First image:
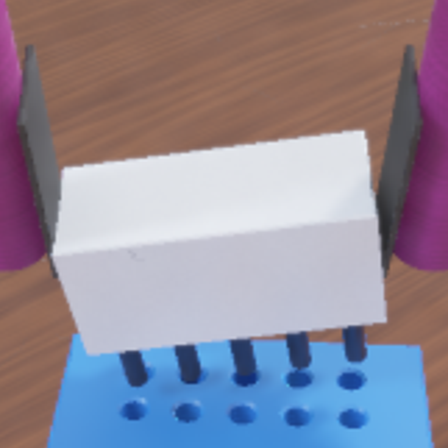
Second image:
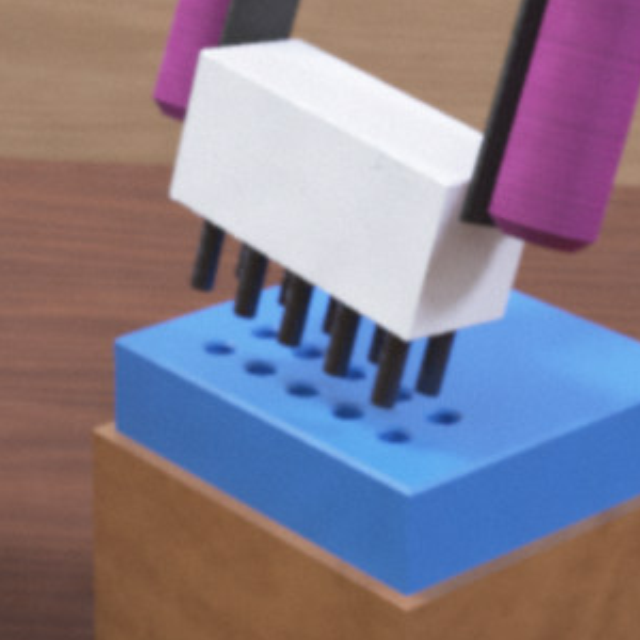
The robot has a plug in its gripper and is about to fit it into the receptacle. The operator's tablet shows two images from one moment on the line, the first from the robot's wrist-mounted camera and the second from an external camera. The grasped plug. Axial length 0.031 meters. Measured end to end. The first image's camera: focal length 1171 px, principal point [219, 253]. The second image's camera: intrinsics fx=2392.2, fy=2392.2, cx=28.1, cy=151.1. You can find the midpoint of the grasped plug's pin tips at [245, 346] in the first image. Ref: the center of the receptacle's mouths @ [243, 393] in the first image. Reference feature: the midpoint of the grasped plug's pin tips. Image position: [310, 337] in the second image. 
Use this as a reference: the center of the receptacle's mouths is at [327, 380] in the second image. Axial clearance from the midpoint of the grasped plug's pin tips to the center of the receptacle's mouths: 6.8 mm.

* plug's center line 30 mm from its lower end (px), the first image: [212, 196]
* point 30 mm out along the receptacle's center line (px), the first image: [245, 230]
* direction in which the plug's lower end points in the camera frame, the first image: [0.16, 0.71, 0.69]
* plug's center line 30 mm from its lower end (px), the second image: [365, 114]
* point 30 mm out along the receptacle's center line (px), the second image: [332, 155]
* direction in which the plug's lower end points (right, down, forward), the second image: [-0.18, 0.91, 0.37]
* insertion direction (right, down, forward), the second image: [0.02, 0.94, 0.34]
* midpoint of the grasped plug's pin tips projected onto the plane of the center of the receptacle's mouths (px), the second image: [310, 386]
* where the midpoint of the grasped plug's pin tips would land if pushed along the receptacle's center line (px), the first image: [244, 380]
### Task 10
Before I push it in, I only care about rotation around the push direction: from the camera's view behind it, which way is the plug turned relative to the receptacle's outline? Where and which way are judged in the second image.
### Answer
Counterclockwise
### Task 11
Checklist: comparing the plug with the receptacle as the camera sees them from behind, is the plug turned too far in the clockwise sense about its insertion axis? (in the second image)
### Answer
No
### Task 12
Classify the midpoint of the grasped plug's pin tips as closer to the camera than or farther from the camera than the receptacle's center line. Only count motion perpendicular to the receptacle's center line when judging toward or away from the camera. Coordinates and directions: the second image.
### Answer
closer
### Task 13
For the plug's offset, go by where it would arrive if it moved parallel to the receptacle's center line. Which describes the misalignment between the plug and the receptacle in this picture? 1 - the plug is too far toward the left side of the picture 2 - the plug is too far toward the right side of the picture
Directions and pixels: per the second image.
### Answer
1
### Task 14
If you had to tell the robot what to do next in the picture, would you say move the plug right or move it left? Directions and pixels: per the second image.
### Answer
I'd say move it right.
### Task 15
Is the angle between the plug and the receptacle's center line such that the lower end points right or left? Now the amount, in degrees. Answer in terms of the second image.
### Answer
left, 11.5 degrees
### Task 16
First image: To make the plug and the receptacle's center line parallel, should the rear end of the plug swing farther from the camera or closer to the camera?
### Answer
farther
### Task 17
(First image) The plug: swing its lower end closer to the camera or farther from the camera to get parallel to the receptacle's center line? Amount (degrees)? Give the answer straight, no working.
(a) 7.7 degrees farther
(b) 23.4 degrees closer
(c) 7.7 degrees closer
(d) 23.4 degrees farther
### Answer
c
